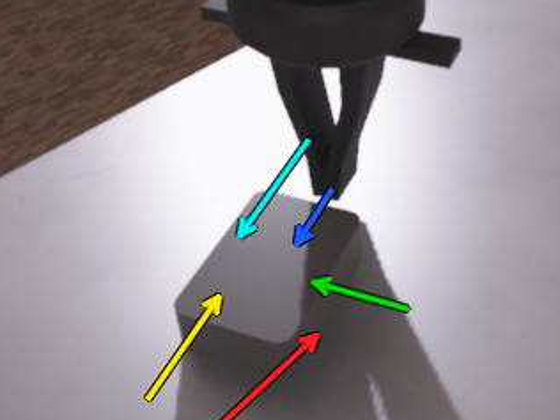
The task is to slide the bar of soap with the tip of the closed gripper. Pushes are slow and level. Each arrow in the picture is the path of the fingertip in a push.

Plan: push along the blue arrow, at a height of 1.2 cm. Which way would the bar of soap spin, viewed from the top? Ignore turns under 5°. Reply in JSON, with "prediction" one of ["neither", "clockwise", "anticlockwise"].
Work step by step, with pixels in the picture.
The push goes from (331, 190) to (297, 242).
In the picture, it goes mostly down.
The center of mass is at (273, 279).
The push's line passes through the center of mass.
Pushing down, through the center of mass, slides it with almost no turn.
Answer: {"prediction": "neither"}
